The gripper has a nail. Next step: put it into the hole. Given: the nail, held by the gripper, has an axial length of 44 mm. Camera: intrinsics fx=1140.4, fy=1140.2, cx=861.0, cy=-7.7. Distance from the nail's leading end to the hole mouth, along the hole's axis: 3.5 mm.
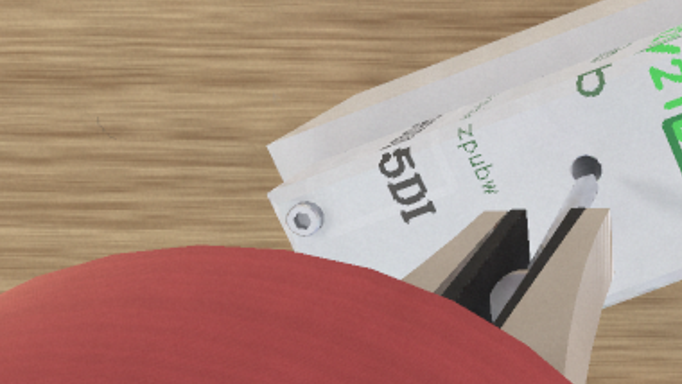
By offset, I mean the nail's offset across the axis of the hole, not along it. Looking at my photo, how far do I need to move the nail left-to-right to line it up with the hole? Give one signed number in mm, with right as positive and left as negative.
-1.8 mm
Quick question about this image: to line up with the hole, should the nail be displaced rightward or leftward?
It should be displaced leftward.
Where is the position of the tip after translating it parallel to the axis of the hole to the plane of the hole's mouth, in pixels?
x=597, y=168
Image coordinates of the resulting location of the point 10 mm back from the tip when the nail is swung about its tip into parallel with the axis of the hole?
x=576, y=197
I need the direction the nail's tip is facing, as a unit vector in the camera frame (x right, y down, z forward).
[-0.06, -0.18, 0.98]
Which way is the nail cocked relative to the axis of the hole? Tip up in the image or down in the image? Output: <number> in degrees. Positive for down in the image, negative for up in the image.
-1
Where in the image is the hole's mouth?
x=586, y=170
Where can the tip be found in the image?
x=592, y=175
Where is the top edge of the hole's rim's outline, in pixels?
x=585, y=156
